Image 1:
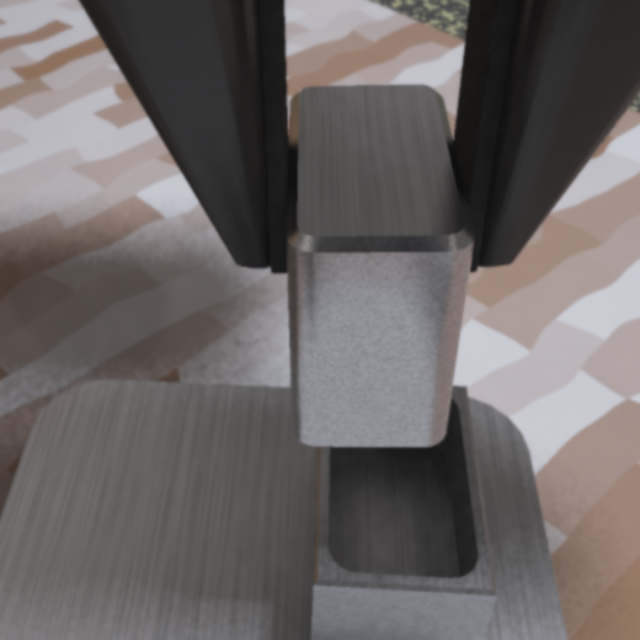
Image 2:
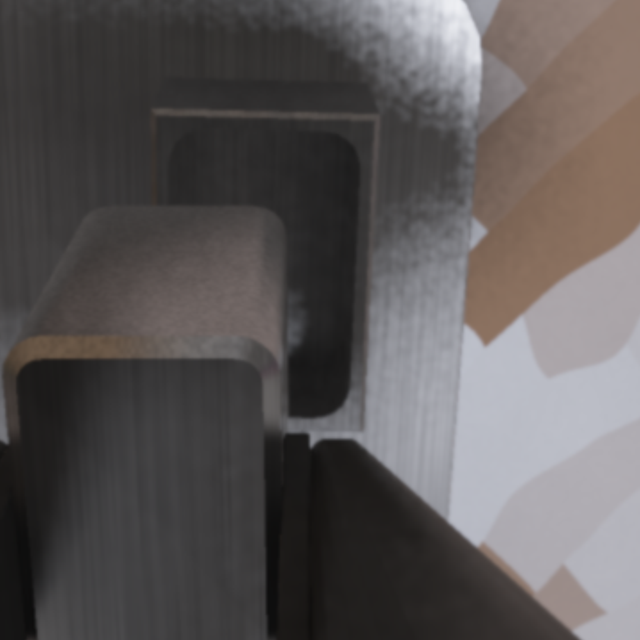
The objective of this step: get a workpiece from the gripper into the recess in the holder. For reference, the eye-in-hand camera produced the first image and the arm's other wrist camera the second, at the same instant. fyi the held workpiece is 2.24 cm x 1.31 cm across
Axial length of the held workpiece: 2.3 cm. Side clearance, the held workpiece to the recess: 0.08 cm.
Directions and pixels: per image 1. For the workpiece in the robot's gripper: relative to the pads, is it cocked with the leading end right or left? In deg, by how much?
0°
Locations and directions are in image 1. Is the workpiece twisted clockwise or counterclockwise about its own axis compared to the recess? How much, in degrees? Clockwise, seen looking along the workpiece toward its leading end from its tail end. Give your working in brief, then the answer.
Across its leading end, its midline runs from [302, 355] to [424, 355]
Matched to the recess, that would run from [302, 354] to [425, 357]
So it's rolled about 2° counterclockwise
Final answer: 2° counterclockwise
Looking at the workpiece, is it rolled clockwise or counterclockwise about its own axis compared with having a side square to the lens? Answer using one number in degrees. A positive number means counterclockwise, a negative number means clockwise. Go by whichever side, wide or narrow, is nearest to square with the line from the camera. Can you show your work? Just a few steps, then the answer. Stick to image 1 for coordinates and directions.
Across its leading end, its midline runs from [302, 355] to [424, 355]
Square to the camera, that would run from [302, 352] to [425, 359]
So it's rolled about 5° counterclockwise
Final answer: 5
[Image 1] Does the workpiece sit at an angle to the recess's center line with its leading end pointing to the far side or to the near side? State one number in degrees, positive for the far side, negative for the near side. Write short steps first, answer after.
If it were straight, the workpiece would be seen about 44° from end-on
It's seen about 44° from end-on
Its tail end leans 44 - 44 = 0°
Final answer: 0
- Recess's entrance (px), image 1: [398, 473]
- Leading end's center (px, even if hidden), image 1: [363, 355]
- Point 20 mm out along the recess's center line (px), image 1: [416, 339]
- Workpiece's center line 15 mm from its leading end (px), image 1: [369, 230]
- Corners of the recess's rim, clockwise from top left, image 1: [330, 386], [456, 391], [481, 580], [327, 571]
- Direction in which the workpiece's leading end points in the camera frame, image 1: [0.05, 0.76, 0.65]
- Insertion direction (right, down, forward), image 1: [0.02, 0.76, 0.65]
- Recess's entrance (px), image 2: [262, 279]
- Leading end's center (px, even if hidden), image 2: [188, 366]
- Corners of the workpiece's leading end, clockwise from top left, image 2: [91, 214], [274, 214], [277, 506], [109, 506]
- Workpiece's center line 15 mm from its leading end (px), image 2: [164, 477]
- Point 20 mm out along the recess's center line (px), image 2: [260, 382]
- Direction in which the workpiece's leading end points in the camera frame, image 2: [0.00, -0.35, 0.94]
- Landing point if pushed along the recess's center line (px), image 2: [202, 278]
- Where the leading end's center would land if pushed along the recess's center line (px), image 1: [353, 471]
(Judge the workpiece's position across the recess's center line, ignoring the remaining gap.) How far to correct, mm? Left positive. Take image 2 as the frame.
-4.7 mm
